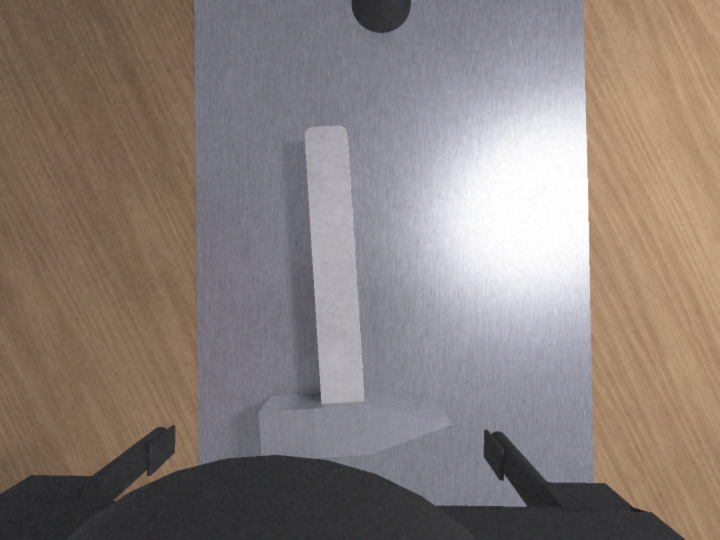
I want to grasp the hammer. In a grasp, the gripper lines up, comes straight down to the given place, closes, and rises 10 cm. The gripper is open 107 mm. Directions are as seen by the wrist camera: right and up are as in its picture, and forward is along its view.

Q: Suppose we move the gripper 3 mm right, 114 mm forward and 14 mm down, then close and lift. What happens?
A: It's held firmly, and lifts cleanly.
